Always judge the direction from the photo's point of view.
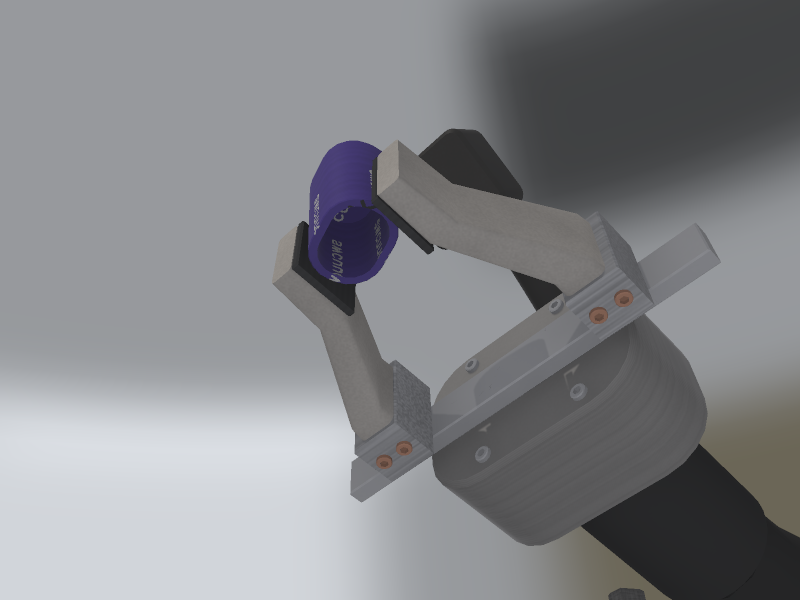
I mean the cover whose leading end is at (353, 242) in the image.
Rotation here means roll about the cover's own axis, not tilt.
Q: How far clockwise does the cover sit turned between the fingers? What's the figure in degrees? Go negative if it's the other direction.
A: -19.9

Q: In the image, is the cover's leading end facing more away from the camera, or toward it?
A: toward
